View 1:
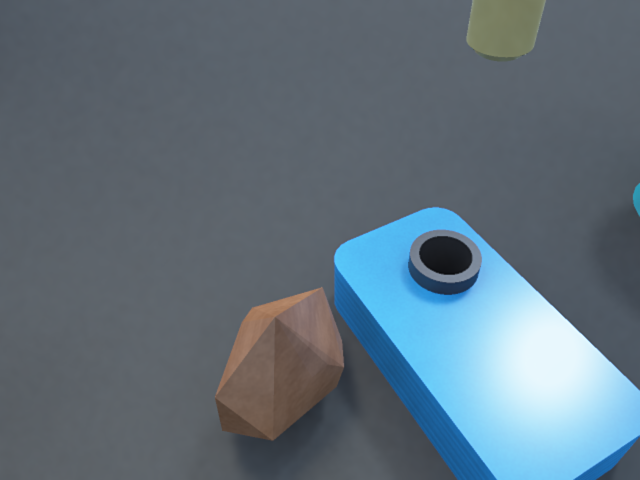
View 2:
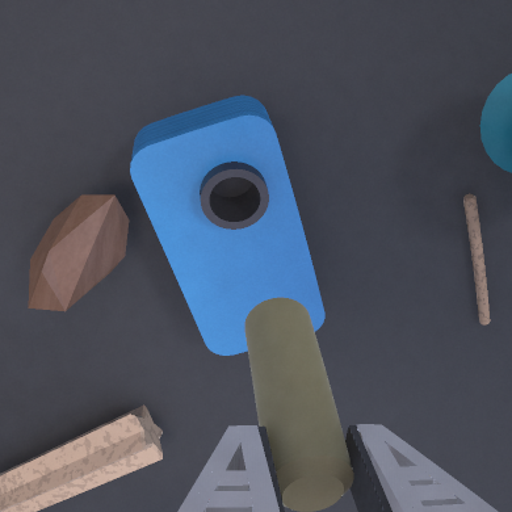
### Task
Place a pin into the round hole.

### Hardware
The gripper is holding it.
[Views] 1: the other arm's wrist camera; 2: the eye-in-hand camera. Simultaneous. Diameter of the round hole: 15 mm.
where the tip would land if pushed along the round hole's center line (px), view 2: [248, 191]
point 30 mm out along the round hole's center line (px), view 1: [462, 173]
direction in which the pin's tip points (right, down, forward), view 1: [0.02, 0.71, 0.71]
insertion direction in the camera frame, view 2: [-0.03, -0.71, 0.70]
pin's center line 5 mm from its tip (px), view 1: [502, 27]
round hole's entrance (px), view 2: [234, 200]

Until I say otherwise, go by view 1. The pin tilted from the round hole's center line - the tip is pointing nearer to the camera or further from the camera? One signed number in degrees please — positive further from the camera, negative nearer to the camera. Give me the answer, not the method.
-1

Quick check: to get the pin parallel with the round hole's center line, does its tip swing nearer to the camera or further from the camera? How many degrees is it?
1° further
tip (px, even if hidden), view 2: [276, 319]
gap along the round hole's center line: 60.7 mm
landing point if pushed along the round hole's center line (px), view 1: [454, 245]
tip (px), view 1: [498, 50]

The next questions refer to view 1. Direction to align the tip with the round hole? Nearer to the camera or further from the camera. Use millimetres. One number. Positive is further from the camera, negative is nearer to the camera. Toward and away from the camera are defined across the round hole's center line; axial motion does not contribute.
-4.3

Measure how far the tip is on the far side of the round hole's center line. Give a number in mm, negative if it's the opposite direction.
4.3
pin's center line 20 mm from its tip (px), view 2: [290, 384]
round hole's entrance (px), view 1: [445, 254]
